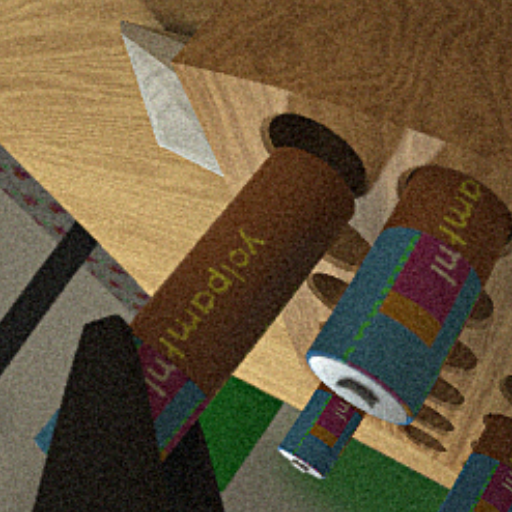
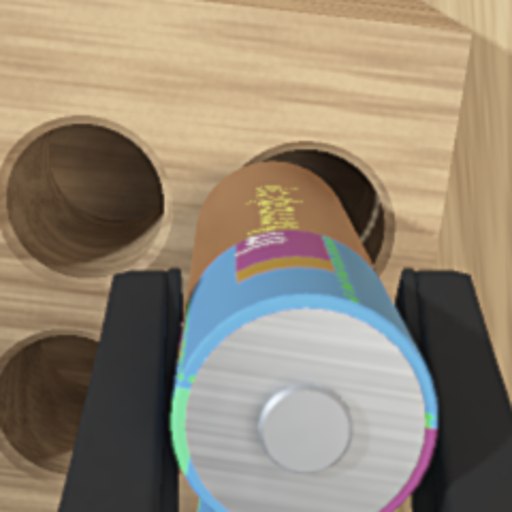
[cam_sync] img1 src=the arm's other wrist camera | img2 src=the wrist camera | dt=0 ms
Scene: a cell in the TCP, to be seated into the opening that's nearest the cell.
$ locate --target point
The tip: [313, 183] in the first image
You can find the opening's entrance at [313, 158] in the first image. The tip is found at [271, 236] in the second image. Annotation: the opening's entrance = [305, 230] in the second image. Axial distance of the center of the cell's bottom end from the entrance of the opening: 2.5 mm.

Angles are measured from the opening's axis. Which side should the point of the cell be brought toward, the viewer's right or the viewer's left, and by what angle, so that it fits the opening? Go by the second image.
The viewer's right, 2°
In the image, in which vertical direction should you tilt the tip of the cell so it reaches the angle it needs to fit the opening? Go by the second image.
Up
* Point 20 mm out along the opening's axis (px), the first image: [254, 244]
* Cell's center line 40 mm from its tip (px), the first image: [175, 356]
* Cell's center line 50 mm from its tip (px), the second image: [293, 360]
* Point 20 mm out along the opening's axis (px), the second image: [309, 277]
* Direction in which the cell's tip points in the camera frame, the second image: [0.00, -0.24, 0.97]
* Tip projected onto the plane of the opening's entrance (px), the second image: [271, 231]
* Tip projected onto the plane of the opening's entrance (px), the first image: [319, 173]
